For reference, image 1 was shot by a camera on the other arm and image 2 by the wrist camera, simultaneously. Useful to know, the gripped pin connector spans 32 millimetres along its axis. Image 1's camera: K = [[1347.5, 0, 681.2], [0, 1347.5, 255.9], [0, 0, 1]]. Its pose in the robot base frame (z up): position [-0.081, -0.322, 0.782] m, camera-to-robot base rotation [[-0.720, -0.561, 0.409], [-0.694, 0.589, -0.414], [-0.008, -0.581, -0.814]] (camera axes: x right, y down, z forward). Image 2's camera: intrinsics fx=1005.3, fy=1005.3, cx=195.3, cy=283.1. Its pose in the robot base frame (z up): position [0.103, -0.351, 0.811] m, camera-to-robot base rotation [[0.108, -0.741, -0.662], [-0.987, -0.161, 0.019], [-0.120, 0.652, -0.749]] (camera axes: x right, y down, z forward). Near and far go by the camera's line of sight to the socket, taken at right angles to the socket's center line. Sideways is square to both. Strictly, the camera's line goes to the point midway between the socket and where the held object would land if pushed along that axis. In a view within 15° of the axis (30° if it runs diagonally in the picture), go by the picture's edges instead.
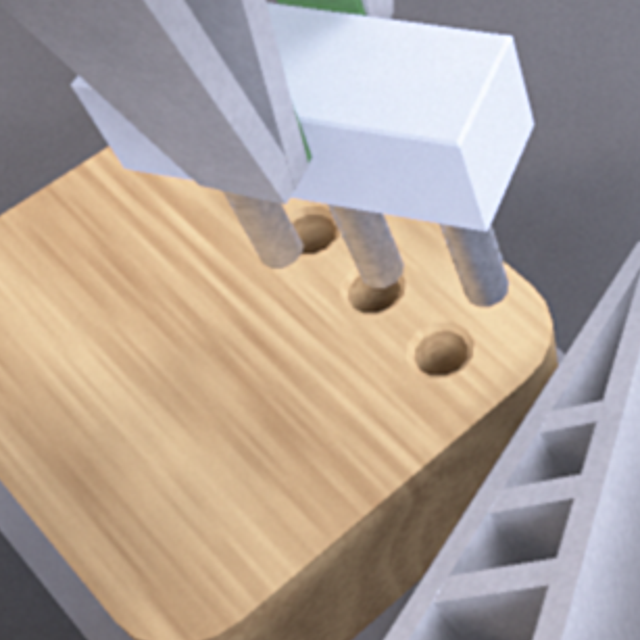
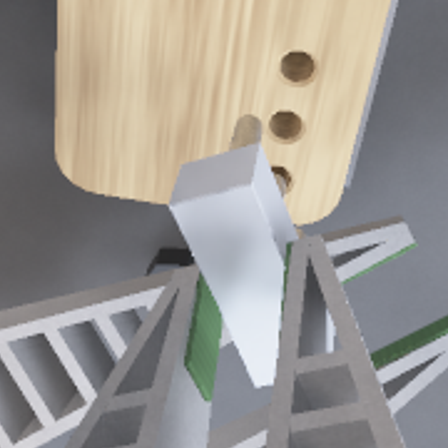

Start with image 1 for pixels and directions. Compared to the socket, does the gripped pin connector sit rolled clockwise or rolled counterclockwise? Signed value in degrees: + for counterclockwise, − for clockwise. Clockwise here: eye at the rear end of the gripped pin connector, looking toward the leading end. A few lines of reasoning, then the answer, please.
Across its leading end, its midline runs from (263, 248) to (506, 292)
Matched to the socket, that would run from (304, 202) to (467, 343)
So it's rolled about 29° counterclockwise
Answer: 29
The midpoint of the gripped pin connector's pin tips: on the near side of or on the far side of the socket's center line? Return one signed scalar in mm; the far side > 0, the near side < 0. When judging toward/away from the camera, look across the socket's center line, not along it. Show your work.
Image 1: leading end at (382, 269), socket at (372, 288)
Image 2: leading end at (272, 184), socket at (285, 126)
Let g be the gap along the axis, d the offset away from image 1's camera, and s the offset to the right in image 1
s ≈ 1.6 mm
In image 1 it looks 1.6 mm out along the axis: 0.59 g + 0.8 d - 0.01 s = 1.6
In image 2 it looks 10.3 mm out along the axis: 0.53 g - 0.75 d + 0.4 s = 10.3
Solving: g = 10.3 mm, d = -5.6 mm
Answer: -5.6
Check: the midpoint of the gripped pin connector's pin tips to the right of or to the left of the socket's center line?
right
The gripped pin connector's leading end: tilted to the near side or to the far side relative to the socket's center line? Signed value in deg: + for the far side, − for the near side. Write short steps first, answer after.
Leading end at (382, 269)
30 mm back along its center line: (296, 72)
If it were straight, that would be at (318, 75)
The difference has a component of 9.7 px to the far side
At about 8.06 px/mm, that's 9.7 / 8.06 = 1.2 mm
Its rear end leans asin(1.2 / 30) = 2° that way, so its leading end points to the near side
Answer: -2
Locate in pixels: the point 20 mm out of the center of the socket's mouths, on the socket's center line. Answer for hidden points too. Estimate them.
(334, 179)
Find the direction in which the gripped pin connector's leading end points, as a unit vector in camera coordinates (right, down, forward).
[0.08, 0.59, 0.80]
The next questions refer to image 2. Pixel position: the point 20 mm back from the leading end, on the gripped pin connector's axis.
(261, 249)
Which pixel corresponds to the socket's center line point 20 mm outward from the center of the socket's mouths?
(278, 191)
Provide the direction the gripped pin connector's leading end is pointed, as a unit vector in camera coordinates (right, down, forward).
[0.15, -0.60, 0.79]
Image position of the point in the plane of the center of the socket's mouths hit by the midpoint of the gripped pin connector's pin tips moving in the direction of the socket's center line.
(276, 152)
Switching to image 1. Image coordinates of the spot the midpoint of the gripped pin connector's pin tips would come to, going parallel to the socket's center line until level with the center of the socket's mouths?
(399, 321)
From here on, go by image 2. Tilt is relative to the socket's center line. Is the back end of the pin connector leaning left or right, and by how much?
Left, 2°
